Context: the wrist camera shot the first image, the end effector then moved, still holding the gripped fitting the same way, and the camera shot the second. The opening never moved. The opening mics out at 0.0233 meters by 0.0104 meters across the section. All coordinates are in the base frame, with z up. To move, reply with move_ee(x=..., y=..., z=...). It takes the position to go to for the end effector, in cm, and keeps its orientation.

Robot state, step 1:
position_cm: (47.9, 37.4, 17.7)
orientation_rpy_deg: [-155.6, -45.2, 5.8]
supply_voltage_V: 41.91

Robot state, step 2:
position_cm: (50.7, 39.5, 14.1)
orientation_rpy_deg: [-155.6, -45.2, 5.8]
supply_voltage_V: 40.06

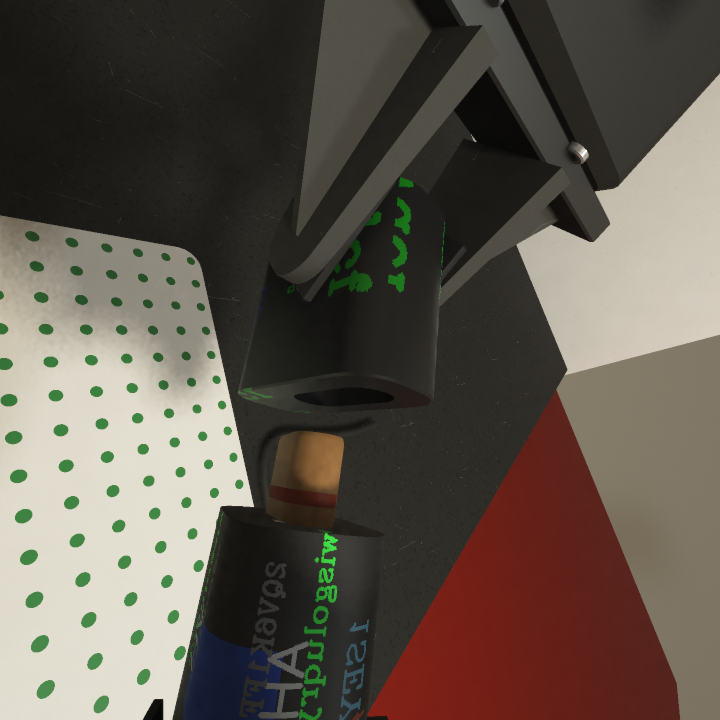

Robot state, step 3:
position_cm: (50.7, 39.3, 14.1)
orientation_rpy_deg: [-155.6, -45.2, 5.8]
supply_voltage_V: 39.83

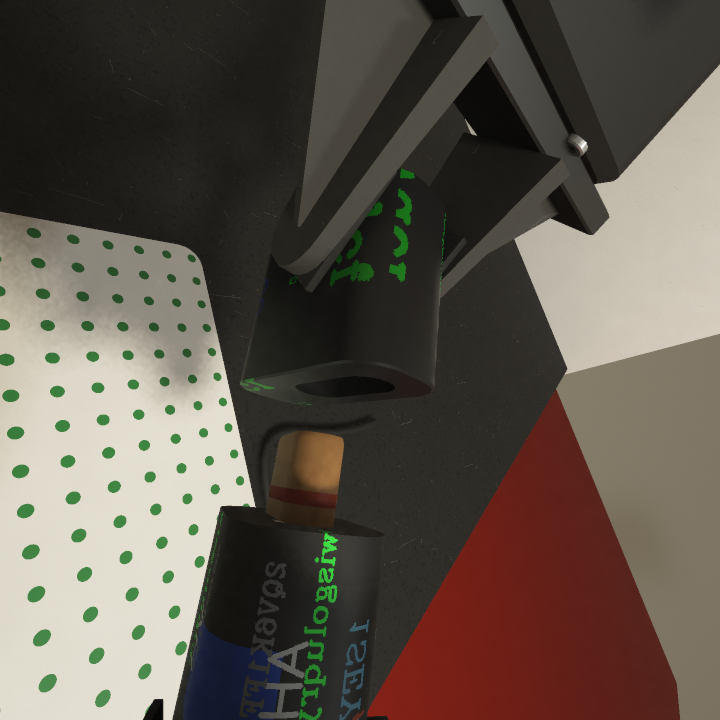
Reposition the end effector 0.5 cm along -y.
move_ee(x=50.7, y=38.8, z=14.1)
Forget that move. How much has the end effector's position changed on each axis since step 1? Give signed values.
(2.8, 1.9, -3.6)
